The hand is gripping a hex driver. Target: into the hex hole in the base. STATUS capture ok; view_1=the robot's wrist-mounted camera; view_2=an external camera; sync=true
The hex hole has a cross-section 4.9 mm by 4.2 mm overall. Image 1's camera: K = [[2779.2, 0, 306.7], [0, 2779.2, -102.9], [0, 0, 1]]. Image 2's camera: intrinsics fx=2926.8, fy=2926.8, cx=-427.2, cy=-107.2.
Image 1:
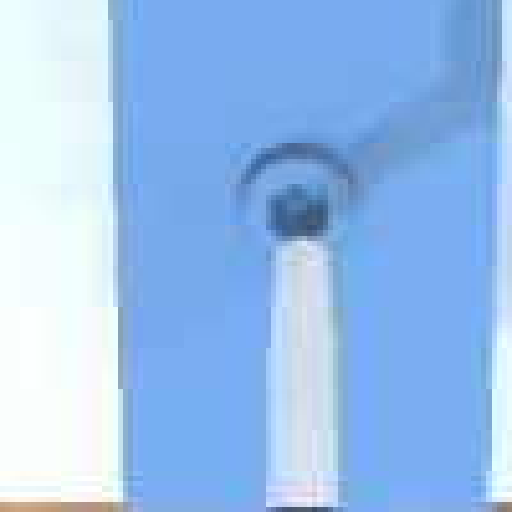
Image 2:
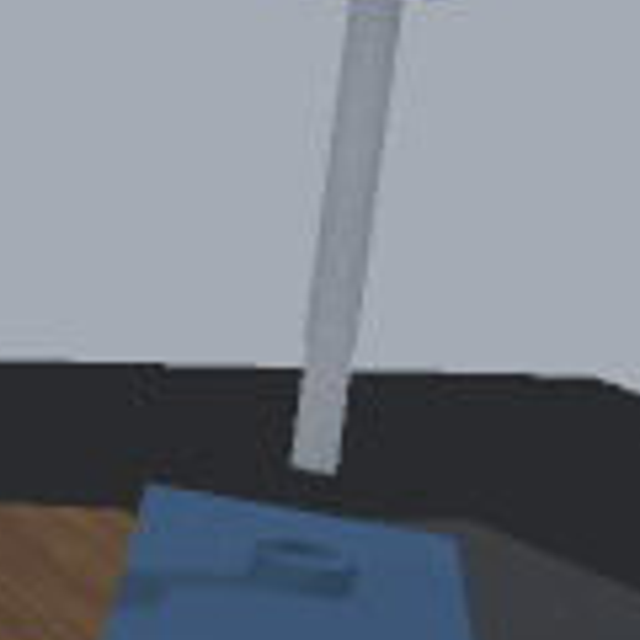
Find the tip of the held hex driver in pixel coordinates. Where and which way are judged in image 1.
[301, 261]
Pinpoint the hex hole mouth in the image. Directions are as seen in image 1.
[297, 214]
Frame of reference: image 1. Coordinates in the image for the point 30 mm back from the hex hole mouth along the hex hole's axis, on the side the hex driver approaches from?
[297, 446]
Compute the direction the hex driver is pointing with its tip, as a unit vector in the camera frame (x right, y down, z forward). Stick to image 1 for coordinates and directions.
[0.00, -0.35, 0.94]
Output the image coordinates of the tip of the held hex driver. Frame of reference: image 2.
[313, 468]
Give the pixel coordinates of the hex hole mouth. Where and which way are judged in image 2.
[305, 549]
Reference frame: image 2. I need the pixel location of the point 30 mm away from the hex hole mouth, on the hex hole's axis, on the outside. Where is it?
[355, 184]
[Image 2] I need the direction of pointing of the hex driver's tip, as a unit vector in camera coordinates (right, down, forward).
[-0.12, 0.99, 0.05]
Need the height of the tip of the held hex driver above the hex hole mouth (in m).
0.0066
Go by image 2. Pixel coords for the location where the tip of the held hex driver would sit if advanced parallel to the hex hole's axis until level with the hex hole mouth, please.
[302, 548]
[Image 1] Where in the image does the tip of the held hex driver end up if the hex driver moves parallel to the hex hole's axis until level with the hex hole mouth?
[301, 215]
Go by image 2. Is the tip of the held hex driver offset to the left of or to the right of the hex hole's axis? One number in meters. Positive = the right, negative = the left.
-0.0003
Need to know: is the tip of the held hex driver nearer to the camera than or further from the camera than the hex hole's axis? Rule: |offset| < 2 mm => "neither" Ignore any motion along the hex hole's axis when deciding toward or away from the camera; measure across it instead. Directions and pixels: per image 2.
neither
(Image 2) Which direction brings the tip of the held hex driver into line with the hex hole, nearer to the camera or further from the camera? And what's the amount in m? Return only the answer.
0.0001 m nearer
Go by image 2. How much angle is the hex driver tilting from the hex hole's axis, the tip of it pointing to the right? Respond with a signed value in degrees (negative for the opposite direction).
0
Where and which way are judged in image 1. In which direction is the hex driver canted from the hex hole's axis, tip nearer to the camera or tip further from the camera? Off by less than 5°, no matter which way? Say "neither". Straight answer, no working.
neither
